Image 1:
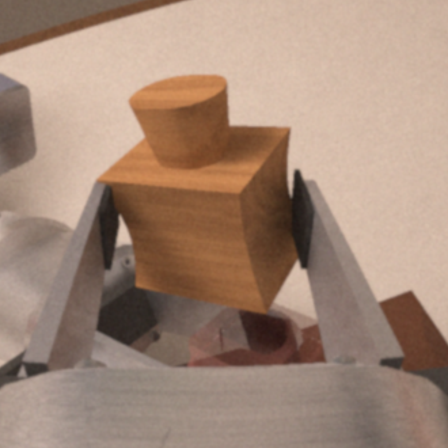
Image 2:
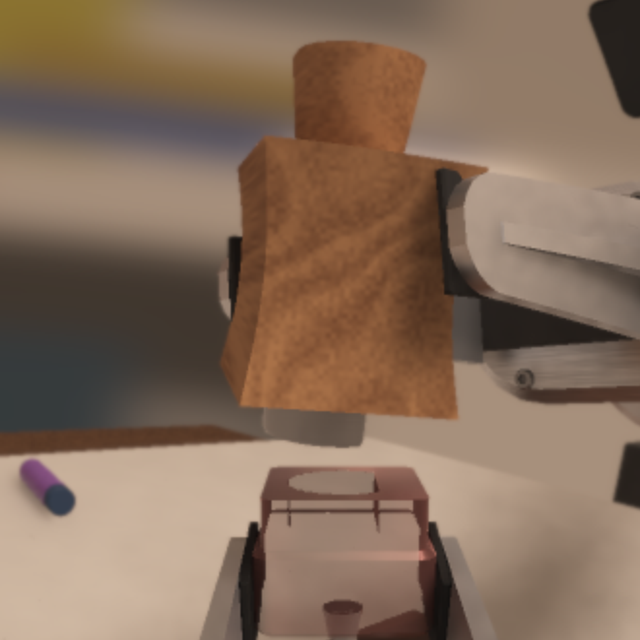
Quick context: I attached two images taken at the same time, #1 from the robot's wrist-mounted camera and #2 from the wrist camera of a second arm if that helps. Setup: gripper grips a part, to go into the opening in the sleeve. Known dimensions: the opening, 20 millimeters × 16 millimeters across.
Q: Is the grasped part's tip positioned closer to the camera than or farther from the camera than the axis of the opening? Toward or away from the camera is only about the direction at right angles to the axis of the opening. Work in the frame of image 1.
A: farther
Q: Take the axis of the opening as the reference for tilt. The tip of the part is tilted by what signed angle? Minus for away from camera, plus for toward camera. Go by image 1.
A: -2°
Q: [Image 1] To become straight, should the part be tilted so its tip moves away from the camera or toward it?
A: It should be tilted so its tip moves toward the camera.
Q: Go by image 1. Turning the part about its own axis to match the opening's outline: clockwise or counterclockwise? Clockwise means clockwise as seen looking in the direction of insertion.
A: clockwise
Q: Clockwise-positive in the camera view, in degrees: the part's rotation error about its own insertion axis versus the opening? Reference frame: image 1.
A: -11°
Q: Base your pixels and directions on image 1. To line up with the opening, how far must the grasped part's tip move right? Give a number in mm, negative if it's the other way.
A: 5.9
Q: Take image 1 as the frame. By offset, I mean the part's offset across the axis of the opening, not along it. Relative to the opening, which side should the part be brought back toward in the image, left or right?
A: Right
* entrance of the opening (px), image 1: (253, 332)
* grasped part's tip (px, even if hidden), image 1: (228, 283)
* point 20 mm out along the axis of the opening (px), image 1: (249, 278)
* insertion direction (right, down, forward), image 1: [0.12, 0.91, 0.41]
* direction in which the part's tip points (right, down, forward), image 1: [0.23, 0.87, 0.44]
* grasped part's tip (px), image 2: (319, 434)
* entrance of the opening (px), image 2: (343, 481)
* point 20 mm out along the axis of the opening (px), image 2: (343, 369)
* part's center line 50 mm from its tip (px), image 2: (351, 124)
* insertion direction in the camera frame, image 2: [0.00, 0.98, 0.20]
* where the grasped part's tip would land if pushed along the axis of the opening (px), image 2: (319, 496)
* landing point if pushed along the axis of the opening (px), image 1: (231, 310)
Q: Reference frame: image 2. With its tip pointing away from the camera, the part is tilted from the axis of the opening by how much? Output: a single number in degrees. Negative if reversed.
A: 3
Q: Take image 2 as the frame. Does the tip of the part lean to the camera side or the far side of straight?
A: It leans to the far side, by 3°.
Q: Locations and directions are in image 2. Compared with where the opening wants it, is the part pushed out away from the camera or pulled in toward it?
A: Pulled in
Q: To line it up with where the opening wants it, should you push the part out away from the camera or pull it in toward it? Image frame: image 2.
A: Push out
